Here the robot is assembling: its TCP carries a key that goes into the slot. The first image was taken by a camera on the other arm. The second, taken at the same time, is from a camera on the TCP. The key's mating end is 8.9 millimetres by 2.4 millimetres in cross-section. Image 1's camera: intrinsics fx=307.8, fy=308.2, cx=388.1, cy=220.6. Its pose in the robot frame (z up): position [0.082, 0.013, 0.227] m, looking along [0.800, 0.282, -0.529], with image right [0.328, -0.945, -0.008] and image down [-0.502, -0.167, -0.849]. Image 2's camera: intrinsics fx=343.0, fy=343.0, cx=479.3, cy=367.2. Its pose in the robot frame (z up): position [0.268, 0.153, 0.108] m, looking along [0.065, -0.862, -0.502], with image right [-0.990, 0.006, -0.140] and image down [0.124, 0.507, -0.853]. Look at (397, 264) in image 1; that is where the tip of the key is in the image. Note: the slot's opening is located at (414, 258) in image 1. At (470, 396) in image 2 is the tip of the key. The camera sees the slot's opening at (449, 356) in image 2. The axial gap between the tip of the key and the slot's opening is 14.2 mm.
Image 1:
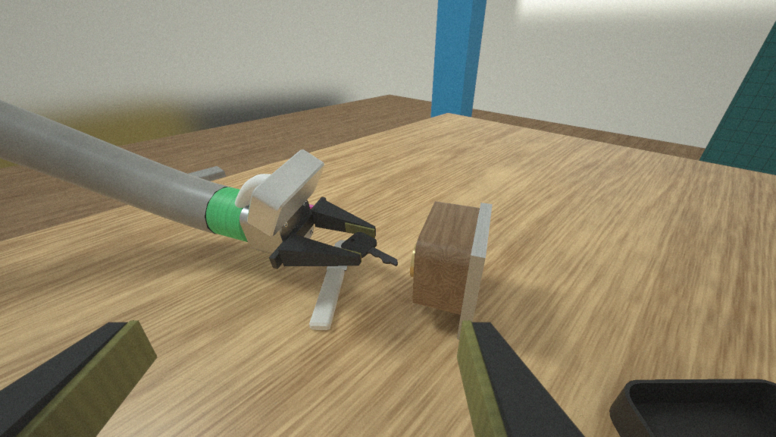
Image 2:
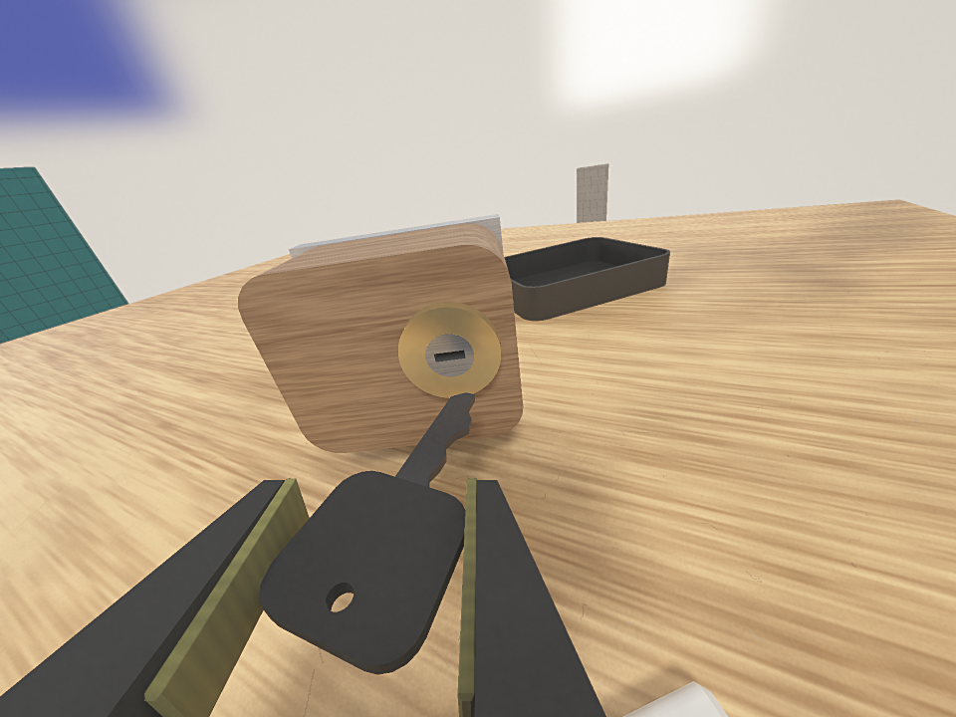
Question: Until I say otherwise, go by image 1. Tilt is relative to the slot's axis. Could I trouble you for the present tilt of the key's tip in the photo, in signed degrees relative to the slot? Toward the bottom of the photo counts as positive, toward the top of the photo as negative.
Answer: +13°

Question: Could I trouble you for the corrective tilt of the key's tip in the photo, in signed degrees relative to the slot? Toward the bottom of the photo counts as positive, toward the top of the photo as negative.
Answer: -13°

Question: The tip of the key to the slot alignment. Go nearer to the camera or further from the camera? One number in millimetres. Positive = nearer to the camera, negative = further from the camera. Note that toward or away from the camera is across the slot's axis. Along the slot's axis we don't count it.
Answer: -0.5

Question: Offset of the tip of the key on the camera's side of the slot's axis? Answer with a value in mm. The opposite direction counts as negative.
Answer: +0.5

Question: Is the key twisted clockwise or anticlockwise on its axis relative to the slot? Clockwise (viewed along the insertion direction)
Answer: clockwise

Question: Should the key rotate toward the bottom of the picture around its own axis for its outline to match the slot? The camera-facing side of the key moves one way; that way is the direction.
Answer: no

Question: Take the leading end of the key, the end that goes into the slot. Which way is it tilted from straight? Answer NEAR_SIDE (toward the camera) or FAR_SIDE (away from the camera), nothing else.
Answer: NEAR_SIDE

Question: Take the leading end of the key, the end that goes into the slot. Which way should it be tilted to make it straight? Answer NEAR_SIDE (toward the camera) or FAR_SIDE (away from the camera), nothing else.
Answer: FAR_SIDE
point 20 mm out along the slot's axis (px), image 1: (392, 254)
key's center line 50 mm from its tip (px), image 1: (355, 243)
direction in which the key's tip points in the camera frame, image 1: [0.77, 0.33, -0.54]
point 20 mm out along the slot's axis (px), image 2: (444, 393)
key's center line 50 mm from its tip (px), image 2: (357, 577)
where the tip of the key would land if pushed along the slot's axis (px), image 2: (471, 370)
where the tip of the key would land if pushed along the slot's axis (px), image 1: (412, 268)
